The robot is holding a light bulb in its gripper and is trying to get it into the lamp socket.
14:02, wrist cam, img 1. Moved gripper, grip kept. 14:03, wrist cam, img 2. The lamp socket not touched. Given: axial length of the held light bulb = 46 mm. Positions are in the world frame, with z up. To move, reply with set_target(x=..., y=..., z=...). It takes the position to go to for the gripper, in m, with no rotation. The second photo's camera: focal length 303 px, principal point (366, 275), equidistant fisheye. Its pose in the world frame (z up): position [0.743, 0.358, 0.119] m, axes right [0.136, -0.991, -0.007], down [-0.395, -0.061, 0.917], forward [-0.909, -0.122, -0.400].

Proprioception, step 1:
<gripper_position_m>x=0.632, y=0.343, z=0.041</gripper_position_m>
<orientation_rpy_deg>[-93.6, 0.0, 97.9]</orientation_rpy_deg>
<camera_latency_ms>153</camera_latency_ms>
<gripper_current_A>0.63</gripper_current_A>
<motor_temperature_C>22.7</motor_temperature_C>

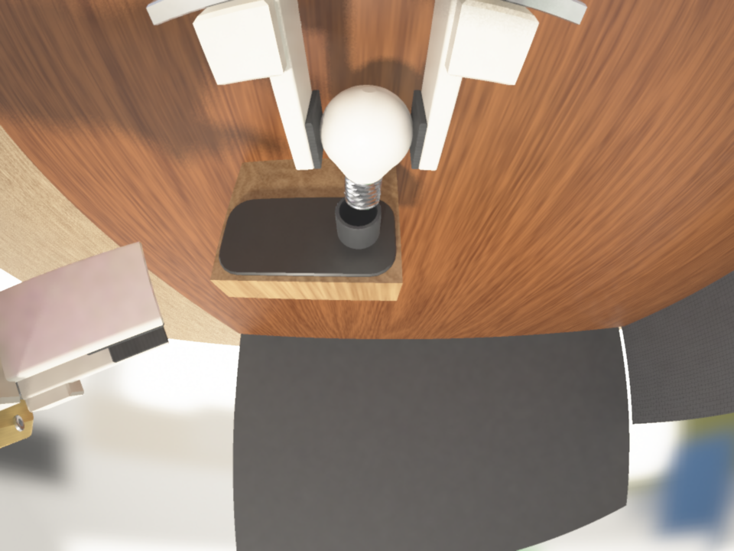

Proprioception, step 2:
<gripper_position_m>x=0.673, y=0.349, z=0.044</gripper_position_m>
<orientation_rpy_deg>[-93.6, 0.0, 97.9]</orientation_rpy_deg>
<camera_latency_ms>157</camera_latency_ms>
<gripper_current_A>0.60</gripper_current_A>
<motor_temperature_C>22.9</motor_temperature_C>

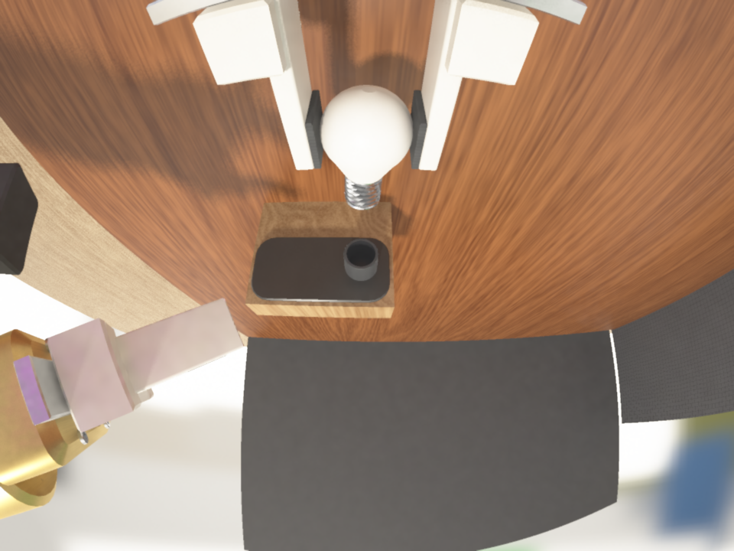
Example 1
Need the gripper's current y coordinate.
0.349 m
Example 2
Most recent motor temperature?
22.9 C
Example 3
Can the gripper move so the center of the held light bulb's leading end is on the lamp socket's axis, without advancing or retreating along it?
set_target(x=0.673, y=0.349, z=0.045)
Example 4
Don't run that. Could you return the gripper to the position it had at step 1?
set_target(x=0.632, y=0.343, z=0.041)
